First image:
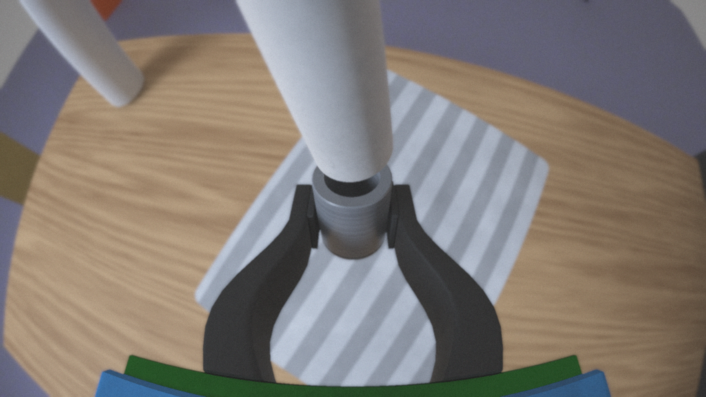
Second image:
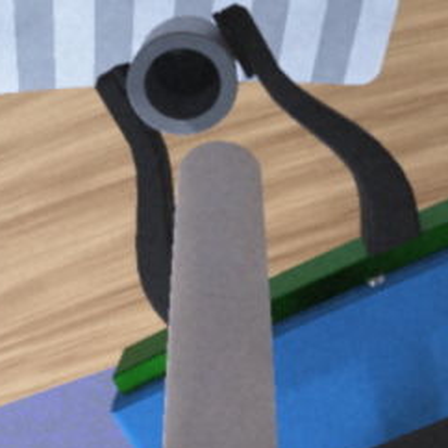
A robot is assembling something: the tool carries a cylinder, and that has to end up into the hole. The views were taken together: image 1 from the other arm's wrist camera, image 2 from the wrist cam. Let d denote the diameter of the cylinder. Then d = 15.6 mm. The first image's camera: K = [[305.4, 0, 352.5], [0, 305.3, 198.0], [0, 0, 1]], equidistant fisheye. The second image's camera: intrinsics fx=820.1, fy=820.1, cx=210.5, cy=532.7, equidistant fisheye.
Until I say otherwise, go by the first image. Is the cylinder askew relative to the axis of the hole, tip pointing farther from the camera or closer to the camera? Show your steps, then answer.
If it were straight, the cylinder would be seen about 50° from end-on
It's seen about 35° from end-on
Its tail end leans 50 - 35 = 15° closer to the camera, so its tip points farther from the camera
Final answer: Farther
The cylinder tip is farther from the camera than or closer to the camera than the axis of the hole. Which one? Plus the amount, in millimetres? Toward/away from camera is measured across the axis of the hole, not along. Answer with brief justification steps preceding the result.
Tip at [352, 146], hole at [352, 175]
Gap along the axis ≈ 23.7 mm
Pushed straight in, it lands at [354, 218]
Its miss has a component of 43.0 px closer to the camera
Scale that way ≈ 2.87 px/mm
Offset = 43.0 / 2.87 = 15.0 mm
Final answer: Closer, 15.0 mm
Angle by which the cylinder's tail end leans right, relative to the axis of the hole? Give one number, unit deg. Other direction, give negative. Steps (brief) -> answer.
Tip at [352, 146]
20 mm back along its center line: [330, 68]
If it were straight, that would be at [351, 48]
The difference has a component of 19.7 px left
At about 6.83 px/mm, that's 19.7 / 6.83 = 2.9 mm
Its tail end leans asin(2.9 / 20) = 8° that way, so its tip points right
Final answer: -8
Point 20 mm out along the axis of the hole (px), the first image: [350, 117]
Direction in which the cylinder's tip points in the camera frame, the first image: [0.15, 0.41, 0.90]
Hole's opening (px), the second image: [182, 84]
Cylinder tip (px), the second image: [219, 175]
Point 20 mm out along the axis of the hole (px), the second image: [178, 105]
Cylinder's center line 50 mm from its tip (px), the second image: [220, 373]
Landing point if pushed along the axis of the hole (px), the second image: [219, 141]
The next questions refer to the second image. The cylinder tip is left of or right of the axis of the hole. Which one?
Right
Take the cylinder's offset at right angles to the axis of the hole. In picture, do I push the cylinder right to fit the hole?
No
